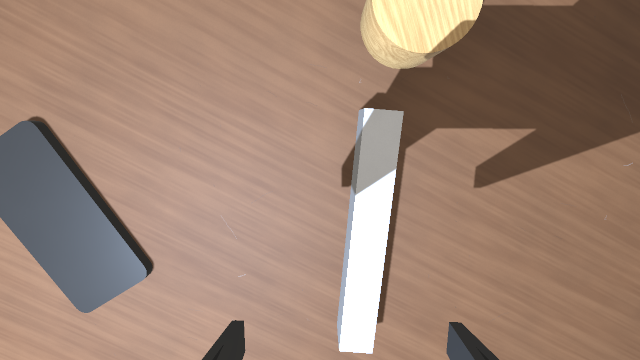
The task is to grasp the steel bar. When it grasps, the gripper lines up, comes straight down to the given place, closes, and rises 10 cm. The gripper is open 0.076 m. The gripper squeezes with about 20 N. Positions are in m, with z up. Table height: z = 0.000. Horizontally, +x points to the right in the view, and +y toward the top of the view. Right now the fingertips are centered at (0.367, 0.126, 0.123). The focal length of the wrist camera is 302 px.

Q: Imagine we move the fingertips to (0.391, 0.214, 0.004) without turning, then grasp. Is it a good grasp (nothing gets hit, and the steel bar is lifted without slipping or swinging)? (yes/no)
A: no

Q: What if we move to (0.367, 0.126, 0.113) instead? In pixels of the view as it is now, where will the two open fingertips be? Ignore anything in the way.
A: (250, 319) and (437, 321)

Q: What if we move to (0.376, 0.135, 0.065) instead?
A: (286, 250) and (423, 251)

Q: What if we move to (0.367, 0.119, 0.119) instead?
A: (247, 344) and (441, 345)

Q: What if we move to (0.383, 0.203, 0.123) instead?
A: (281, 124) and (513, 125)

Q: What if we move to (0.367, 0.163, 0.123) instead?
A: (239, 240) and (455, 241)

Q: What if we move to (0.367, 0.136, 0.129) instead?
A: (238, 321) and (456, 322)

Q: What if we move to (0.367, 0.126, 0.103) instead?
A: (255, 305) and (429, 306)
